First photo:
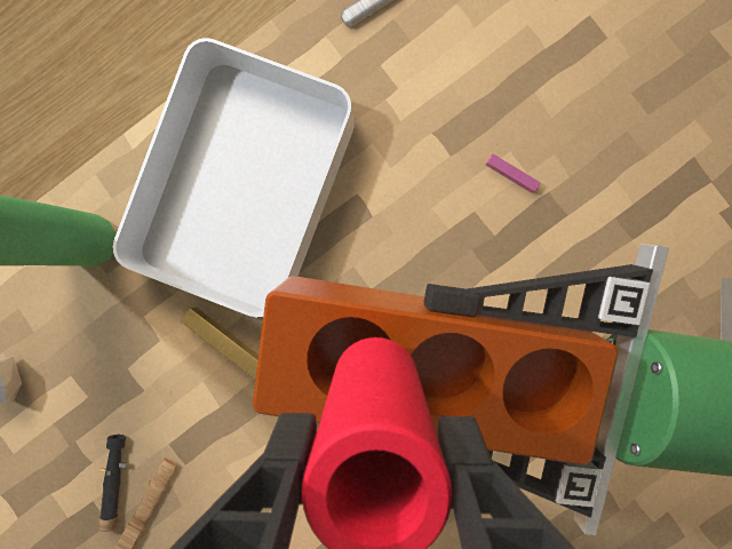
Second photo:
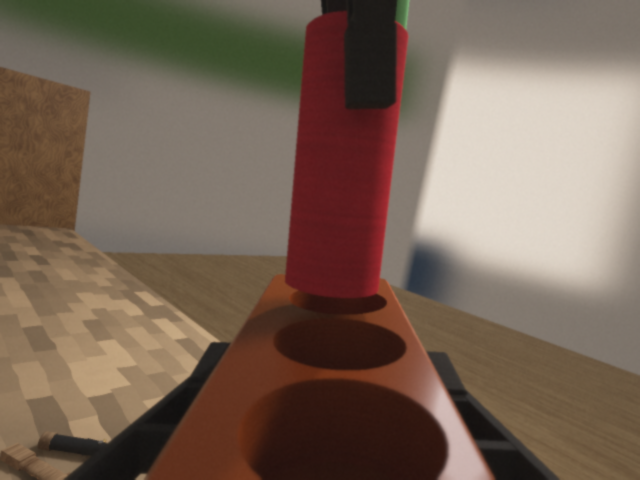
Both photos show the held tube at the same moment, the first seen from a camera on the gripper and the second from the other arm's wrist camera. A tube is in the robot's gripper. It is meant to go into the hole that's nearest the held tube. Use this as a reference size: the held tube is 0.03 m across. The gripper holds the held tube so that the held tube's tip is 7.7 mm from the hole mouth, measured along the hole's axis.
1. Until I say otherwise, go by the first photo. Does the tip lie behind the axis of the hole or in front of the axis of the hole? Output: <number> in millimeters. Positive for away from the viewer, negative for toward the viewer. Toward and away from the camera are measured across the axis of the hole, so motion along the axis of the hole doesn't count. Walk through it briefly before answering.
The first photo: tip at (376, 378), hole at (351, 360)
The second photo: tip at (331, 283), hole at (337, 298)
Let g be the gap along the axis, d the offset away from the first photo's camera, and s the offset to the right in the first photo
s ≈ 9.6 mm
In the first photo it looks 4.7 mm out along the axis: 0.33 g + 0.94 d - 0.08 s = 4.7
In the second photo it looks 4.6 mm out along the axis: 0.96 g - 0.02 d - 0.28 s = 4.6
Solving: g = 7.7 mm, d = 3.1 mm
Answer: 3.1

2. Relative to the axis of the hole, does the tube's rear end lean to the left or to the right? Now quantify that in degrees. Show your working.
Tip at (376, 378)
50 mm back along its center line: (376, 439)
If it were straight, that would be at (374, 450)
The difference has a component of 0.7 px to the right
At about 3.93 px/mm, that's 0.7 / 3.93 = 0.2 mm
Its rear end leans asin(0.2 / 50) = 0° that way
Answer: 0°

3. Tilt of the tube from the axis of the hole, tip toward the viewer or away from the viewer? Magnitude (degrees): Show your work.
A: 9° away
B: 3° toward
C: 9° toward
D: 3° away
If it were straight, the tube would be seen about 21° from end-on
It's seen about 18° from end-on
Its rear end leans 21 - 18 = 3° toward the viewer, so its tip points away from the viewer
Answer: D

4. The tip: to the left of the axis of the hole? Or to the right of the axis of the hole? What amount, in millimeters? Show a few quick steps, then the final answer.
Tip at (376, 378), hole at (351, 360)
Gap along the axis ≈ 7.7 mm
Pushed straight in, it lands at (376, 370)
Its miss has a component of 25.6 px to the right
Scale that way ≈ 2.65 px/mm
Offset = 25.6 / 2.65 = 9.7 mm
Answer: Right, 9.7 mm
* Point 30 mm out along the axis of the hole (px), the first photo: (345, 392)
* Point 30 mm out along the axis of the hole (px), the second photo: (341, 212)
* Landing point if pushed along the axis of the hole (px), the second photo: (330, 307)
